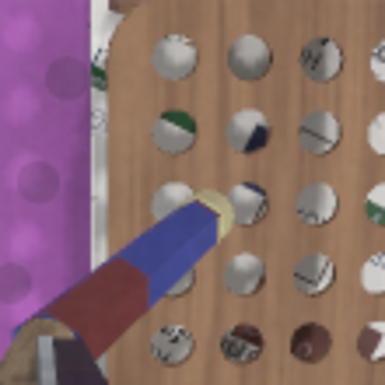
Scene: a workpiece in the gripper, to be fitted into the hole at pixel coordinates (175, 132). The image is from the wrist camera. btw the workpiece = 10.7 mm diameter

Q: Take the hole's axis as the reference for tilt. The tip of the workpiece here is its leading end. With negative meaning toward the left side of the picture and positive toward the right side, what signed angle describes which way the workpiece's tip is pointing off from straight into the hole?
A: +21.6°
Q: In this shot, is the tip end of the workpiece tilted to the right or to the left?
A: It's tilted to the right.
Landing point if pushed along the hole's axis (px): (169, 166)
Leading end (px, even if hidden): (209, 214)
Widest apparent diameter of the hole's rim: 46 px
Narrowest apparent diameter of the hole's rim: 45 px
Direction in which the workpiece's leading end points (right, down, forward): [0.37, -0.30, 0.88]
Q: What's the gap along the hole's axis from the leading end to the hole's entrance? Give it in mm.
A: Unclear when looking along the axis: probably 55 to 86 mm. A look from the side would help.
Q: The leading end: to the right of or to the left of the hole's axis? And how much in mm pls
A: Left, 1.2 mm
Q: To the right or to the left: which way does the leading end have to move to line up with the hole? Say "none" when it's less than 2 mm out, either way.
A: none
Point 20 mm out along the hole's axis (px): (186, 143)
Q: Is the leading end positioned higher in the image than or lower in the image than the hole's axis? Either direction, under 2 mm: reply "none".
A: Lower
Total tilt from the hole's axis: 21.6°
